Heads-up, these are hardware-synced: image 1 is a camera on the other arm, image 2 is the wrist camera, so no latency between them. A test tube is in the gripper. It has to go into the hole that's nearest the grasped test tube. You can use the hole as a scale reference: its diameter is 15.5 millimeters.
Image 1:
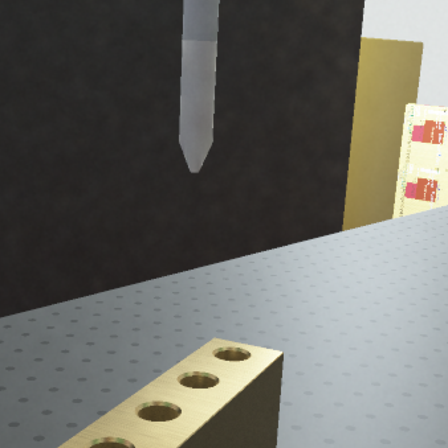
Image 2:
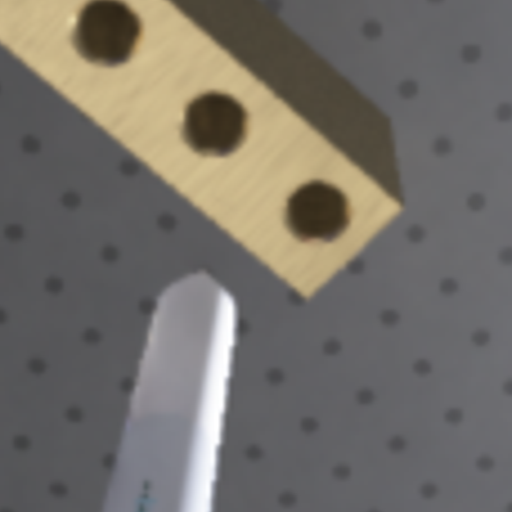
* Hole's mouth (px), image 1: (198, 379)
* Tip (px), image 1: (194, 172)
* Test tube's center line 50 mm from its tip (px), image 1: (199, 39)
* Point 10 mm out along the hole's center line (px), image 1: (199, 357)
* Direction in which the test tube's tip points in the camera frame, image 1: [-0.05, 0.95, 0.29]
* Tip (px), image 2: (201, 279)
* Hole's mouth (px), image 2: (213, 124)
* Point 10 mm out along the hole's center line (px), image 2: (210, 139)
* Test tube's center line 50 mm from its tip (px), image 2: (166, 456)
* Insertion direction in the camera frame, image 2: [0.00, -0.32, 0.95]
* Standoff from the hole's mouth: 86.9 mm
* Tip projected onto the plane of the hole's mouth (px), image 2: (235, 110)
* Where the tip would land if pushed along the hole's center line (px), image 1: (186, 375)
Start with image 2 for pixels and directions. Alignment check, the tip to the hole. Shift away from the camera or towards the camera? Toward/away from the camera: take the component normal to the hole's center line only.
Away
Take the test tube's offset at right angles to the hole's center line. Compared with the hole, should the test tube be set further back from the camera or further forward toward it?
Further back
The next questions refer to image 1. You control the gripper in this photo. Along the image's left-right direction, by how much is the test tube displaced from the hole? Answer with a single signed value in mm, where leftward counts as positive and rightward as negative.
+5.2 mm
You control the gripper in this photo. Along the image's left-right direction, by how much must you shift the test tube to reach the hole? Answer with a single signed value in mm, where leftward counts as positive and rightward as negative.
-5.2 mm
